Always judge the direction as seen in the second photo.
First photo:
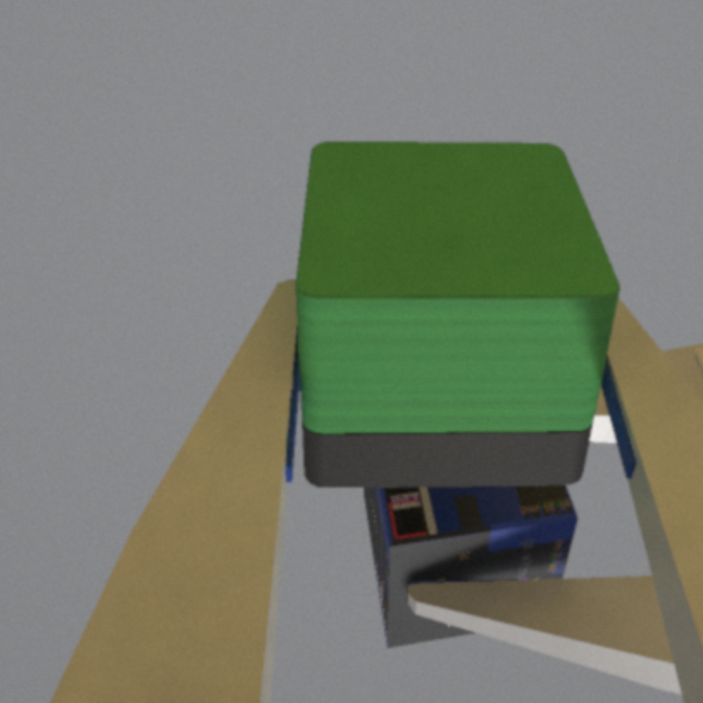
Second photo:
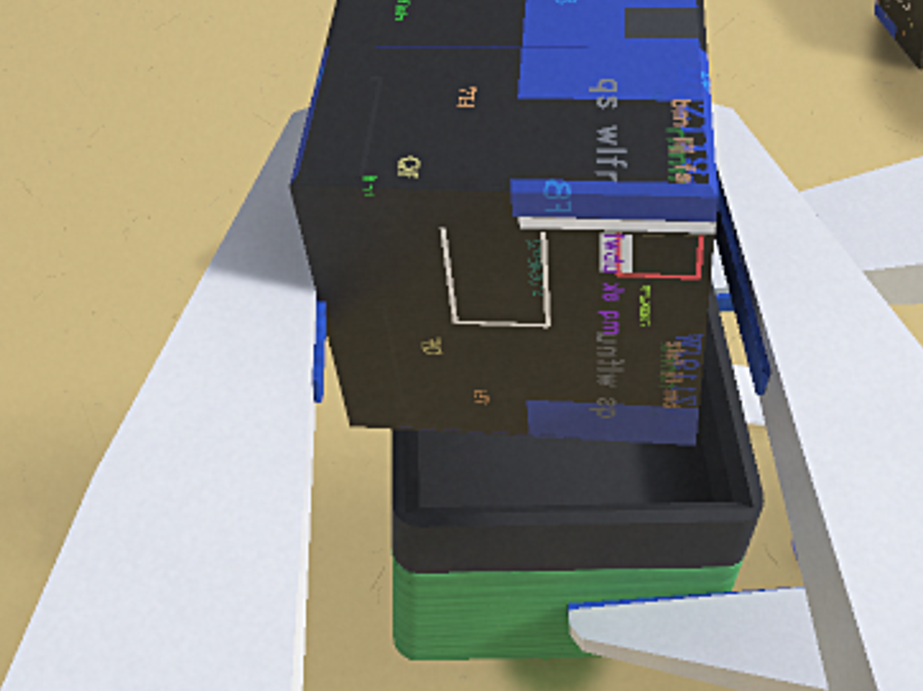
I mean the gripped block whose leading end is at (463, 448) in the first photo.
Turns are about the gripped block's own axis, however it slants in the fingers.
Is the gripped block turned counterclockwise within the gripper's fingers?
No
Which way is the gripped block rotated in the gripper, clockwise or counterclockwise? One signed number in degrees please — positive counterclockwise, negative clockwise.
-8
